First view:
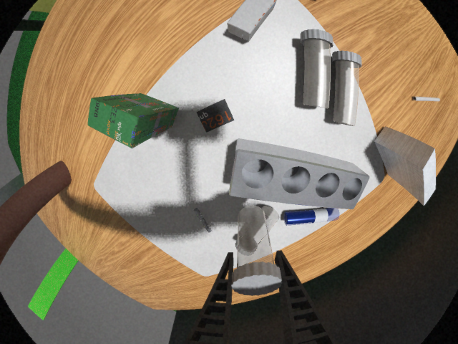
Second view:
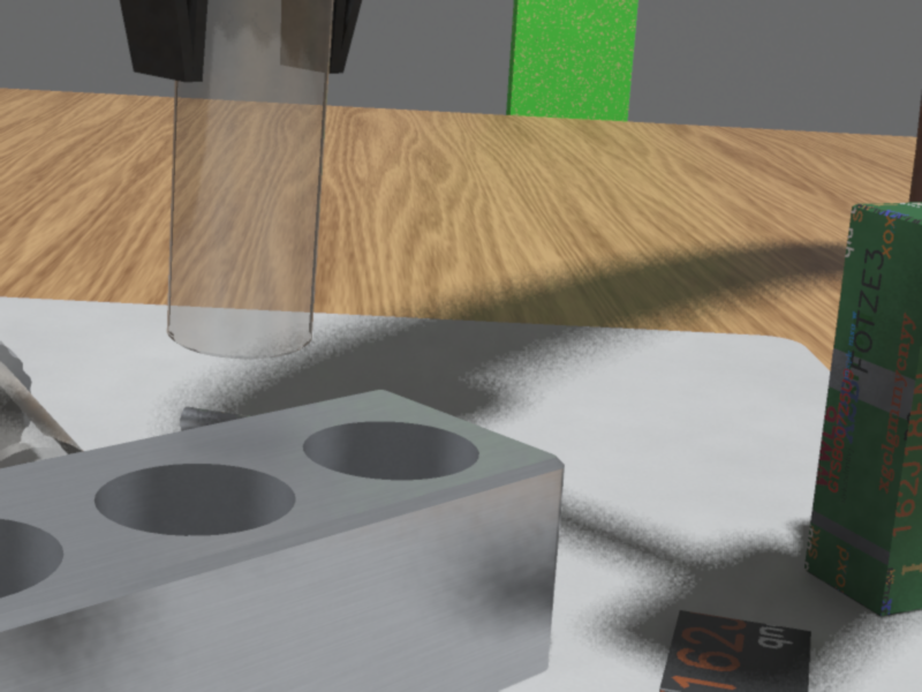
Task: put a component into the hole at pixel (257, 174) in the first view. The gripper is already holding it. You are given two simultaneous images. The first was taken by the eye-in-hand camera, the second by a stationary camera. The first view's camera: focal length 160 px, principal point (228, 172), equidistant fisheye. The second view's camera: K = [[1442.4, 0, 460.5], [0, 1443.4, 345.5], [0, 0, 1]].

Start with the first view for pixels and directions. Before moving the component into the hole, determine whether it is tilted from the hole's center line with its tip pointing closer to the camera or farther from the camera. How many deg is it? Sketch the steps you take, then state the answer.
If it were straight, the component would be seen about 42° from end-on
It's seen about 39° from end-on
Its tail end leans 42 - 39 = 3° closer to the camera, so its tip points farther from the camera
So: 3° farther
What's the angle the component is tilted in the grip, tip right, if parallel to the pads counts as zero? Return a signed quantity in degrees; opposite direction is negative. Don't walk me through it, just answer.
0
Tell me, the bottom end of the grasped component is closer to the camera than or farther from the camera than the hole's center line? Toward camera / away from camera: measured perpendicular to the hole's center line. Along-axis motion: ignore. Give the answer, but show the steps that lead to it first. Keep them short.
The first view: tip at (251, 215), hole at (257, 174)
The second view: tip at (239, 339), hole at (391, 449)
Let g be the gap along the axis, d the offset away from the first view's camera, and s the offset to the right in the first view
s ≈ -10.3 mm
In the first view it looks 37.6 mm out along the axis: 0.46 g + 0.88 d + 0.07 s = 37.6
In the second view it looks 18.5 mm out along the axis: 0.94 g + 0.16 d - 0.29 s = 18.5
Solving: g = 10.0 mm, d = 38.3 mm
So: Farther
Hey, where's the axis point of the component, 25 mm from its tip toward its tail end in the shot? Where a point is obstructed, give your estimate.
(253, 234)
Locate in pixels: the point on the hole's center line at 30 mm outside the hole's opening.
(261, 193)
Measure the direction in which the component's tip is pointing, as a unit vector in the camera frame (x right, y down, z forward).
[0.06, -0.40, 0.91]
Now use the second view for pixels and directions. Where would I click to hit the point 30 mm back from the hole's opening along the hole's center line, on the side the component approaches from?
(400, 270)
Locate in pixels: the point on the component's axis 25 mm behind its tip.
(246, 202)
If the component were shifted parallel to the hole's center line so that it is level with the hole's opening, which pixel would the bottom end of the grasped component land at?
(238, 391)
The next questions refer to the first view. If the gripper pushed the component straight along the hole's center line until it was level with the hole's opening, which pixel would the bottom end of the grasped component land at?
(251, 209)
